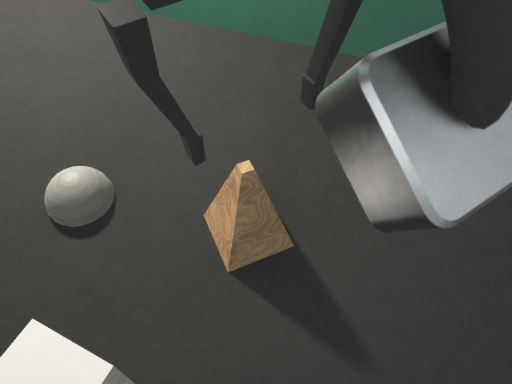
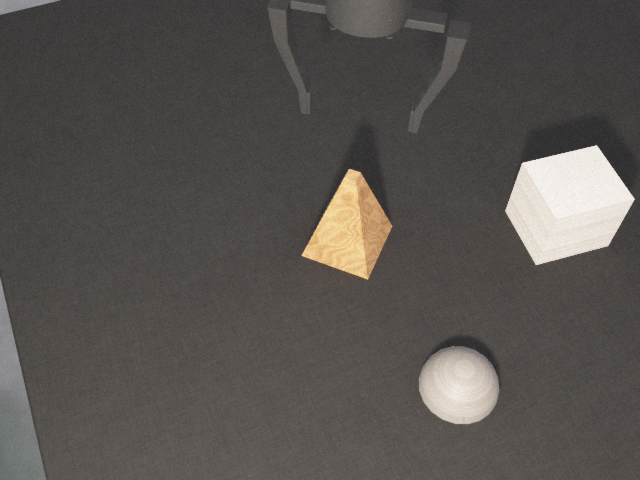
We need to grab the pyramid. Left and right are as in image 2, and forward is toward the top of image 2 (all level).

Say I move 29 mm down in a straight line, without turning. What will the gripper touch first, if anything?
Nothing
